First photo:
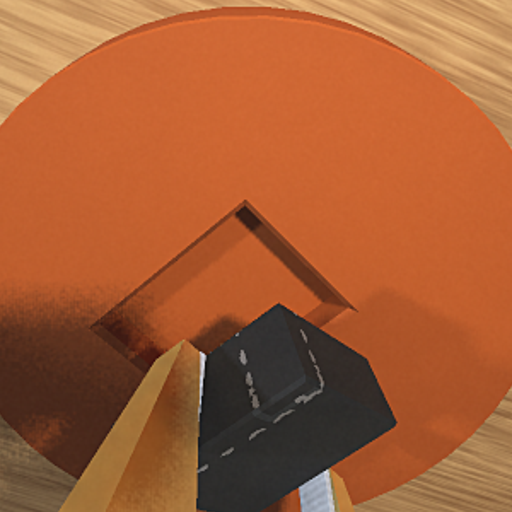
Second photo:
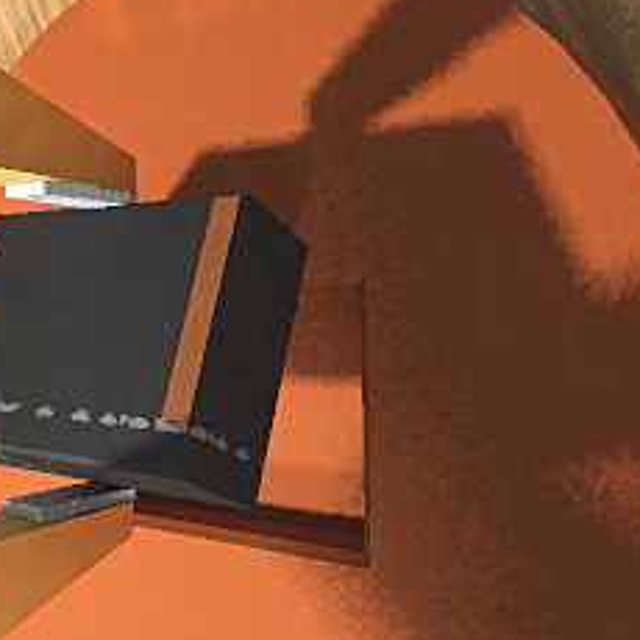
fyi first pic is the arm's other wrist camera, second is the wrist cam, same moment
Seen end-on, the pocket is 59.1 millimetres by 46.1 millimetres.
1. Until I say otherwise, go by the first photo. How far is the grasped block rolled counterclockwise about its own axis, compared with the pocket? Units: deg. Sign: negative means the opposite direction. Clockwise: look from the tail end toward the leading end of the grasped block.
-1

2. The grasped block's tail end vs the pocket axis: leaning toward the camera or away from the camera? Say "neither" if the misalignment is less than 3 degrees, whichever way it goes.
away

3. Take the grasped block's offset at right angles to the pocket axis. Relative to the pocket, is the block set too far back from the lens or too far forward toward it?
Too far back from the lens, 6.3 mm.

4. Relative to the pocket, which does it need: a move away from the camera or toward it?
toward

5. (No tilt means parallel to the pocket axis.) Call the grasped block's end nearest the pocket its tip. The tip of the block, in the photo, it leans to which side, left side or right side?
left

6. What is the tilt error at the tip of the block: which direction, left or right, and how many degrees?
Left, 15°
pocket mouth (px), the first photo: (223, 320)
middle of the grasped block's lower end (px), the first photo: (244, 387)
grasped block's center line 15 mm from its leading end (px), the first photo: (259, 442)
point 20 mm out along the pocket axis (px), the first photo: (220, 368)
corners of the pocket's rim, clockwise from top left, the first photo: (97, 328), (244, 208), (349, 311), (204, 415)
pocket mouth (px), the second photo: (214, 408)
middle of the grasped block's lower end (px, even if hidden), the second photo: (147, 365)
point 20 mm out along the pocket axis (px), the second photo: (148, 417)
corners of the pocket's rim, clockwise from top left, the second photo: (98, 290), (355, 283), (359, 555), (99, 509)
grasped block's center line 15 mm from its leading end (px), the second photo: (93, 335)
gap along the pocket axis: 19.9 mm
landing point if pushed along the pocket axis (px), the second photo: (212, 360)
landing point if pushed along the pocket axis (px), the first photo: (244, 337)
